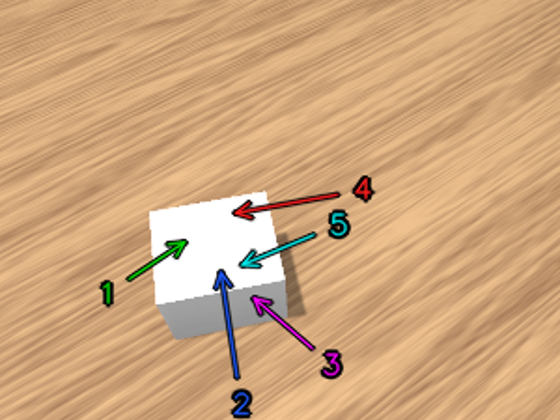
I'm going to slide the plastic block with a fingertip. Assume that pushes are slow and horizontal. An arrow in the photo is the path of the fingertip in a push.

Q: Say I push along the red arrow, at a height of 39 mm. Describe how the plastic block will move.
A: It slides, and turns counterclockwise by about 20° (seen from above).
